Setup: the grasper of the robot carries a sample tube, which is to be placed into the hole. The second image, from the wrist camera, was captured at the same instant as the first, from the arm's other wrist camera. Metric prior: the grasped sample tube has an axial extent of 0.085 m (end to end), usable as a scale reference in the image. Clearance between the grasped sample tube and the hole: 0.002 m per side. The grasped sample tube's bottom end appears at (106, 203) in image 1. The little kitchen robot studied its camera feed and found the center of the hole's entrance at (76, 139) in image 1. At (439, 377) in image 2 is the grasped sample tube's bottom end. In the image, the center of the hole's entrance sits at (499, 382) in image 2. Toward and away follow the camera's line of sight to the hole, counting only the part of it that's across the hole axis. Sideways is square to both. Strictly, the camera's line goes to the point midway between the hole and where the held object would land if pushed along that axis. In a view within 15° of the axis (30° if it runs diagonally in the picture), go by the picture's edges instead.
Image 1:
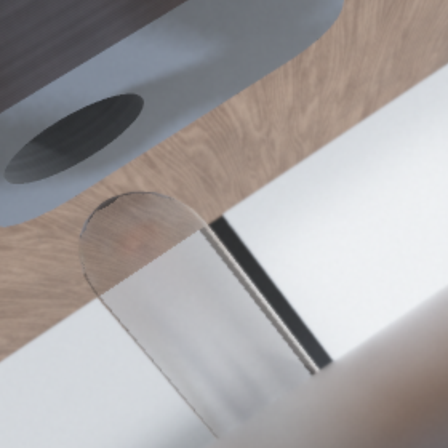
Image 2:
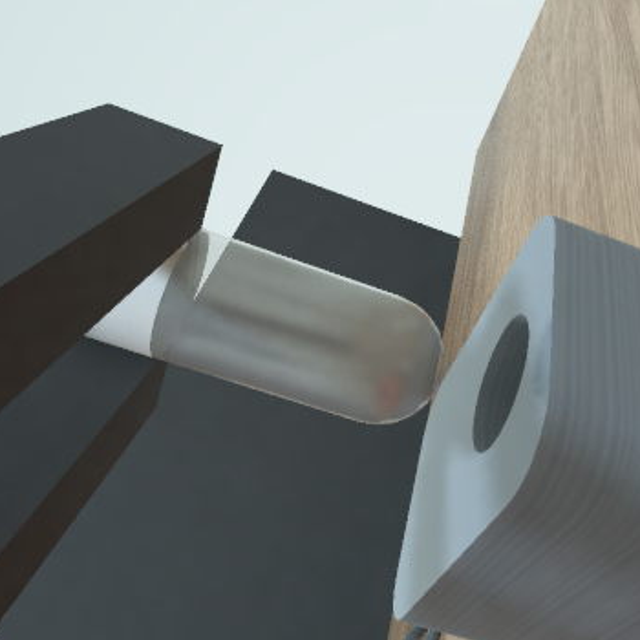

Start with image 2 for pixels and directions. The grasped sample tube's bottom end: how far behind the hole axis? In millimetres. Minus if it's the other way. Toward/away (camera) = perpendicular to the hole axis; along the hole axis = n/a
-4.8

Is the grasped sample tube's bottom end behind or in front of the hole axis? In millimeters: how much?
in front, 4.8 mm
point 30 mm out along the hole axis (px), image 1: (202, 297)
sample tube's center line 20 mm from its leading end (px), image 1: (192, 309)
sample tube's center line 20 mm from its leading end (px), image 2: (320, 338)
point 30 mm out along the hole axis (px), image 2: (331, 326)
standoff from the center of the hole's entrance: 11.0 mm
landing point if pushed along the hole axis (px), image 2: (502, 398)
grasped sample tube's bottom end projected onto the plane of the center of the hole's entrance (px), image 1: (56, 140)

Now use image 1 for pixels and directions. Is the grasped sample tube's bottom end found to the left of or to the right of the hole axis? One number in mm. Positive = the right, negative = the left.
-2.5

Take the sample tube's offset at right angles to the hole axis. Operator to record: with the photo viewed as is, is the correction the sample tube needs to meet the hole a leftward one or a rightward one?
Rightward
